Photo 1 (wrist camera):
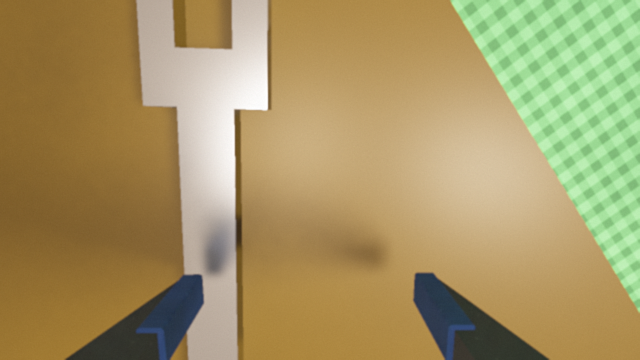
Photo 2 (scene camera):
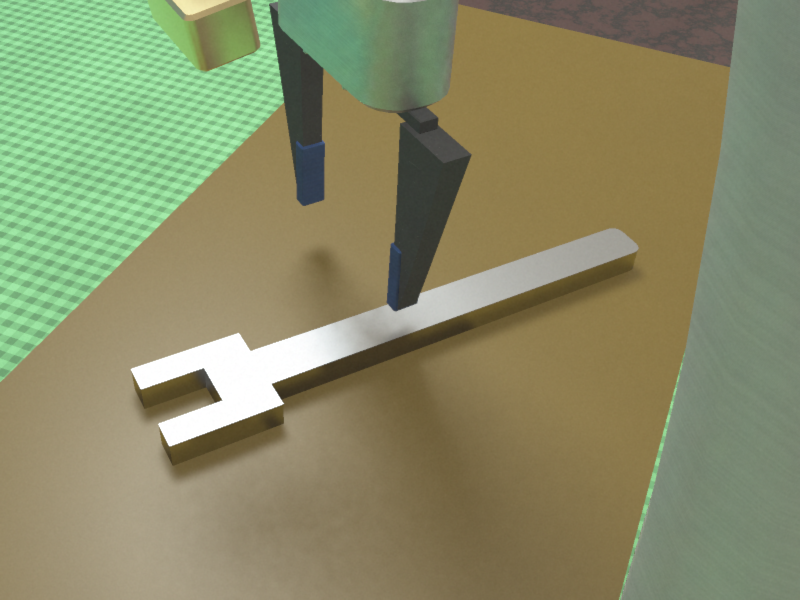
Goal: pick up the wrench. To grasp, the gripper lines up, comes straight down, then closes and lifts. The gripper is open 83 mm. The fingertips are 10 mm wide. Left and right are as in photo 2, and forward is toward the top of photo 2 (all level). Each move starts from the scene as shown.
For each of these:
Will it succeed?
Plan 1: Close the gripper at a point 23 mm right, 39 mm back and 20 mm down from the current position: Yes.
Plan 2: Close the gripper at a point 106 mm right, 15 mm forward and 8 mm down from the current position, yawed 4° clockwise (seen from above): No.
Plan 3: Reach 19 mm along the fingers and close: No.
